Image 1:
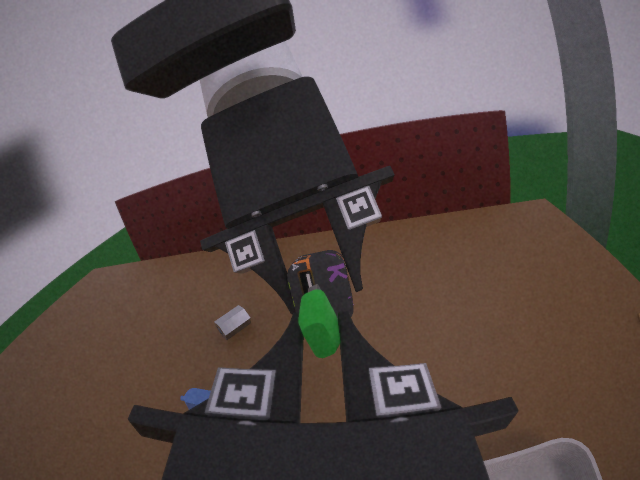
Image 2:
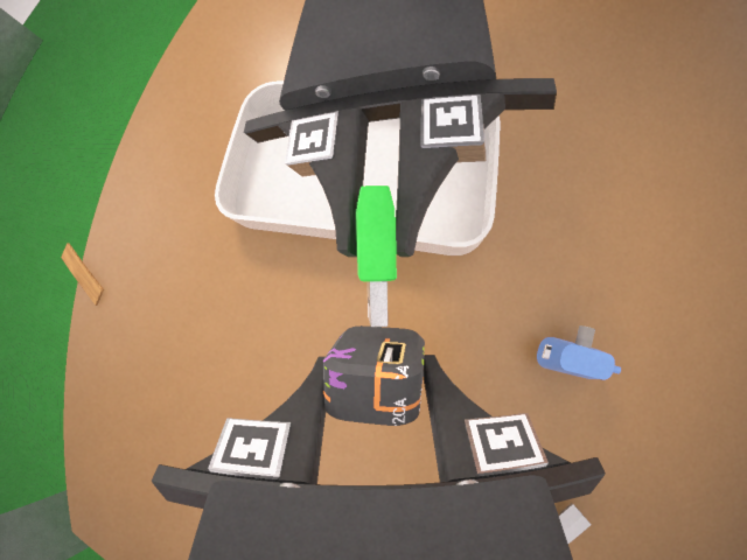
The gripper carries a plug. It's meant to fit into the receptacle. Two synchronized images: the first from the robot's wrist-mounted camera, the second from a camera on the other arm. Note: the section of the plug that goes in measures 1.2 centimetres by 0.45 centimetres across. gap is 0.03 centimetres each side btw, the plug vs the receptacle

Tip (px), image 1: (319, 297)
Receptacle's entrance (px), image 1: (307, 285)
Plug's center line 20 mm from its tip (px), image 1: (319, 318)
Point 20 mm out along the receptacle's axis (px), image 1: (301, 299)
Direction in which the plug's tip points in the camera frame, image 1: [-0.01, -0.19, 0.98]
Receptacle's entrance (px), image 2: (391, 352)
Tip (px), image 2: (377, 321)
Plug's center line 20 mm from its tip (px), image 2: (375, 248)
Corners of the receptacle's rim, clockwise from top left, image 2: (385, 342), (402, 344), (399, 362), (379, 361)
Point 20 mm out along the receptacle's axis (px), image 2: (394, 278)
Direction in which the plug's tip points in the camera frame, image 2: [0.03, 0.99, 0.11]
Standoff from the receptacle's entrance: 0.007 m
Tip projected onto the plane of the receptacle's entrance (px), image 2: (376, 344)
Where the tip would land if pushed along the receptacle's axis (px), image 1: (320, 293)

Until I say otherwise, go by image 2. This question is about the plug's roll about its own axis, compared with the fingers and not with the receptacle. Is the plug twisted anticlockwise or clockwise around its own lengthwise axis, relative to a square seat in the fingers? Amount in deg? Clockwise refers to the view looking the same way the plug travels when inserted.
24.8 deg anticlockwise

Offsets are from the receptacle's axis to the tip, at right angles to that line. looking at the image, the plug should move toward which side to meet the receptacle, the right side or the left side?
the right side

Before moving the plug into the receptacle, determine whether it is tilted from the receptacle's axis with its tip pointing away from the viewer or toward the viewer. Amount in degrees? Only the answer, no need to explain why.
5.5 deg toward

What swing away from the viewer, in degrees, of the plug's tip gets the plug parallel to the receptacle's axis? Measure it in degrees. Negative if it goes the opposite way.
5.5

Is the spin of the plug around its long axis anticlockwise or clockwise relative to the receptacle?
Anticlockwise

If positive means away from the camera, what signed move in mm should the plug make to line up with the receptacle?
-5 mm

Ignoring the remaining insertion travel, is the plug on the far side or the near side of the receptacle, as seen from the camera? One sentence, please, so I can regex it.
It is on the far side.

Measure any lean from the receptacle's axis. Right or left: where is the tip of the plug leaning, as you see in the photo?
right

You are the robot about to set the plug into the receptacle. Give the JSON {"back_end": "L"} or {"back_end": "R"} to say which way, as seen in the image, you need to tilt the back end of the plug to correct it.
{"back_end": "R"}

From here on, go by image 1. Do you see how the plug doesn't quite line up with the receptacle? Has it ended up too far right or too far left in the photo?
It's ended up too far right.

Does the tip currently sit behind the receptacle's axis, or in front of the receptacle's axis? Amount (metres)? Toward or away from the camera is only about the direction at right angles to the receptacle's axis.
0.002 m behind

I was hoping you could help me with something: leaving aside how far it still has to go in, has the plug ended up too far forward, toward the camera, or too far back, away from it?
back
